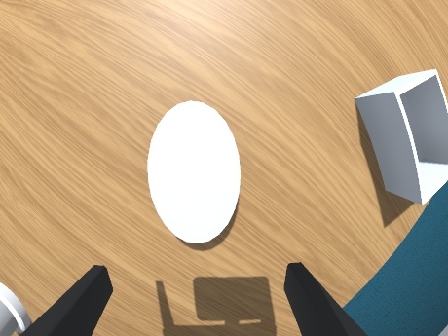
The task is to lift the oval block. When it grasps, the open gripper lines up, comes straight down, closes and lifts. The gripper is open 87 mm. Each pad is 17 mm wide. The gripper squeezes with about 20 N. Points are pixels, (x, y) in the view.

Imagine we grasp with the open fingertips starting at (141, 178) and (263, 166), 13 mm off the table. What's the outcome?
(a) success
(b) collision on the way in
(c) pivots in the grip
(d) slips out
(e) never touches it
a
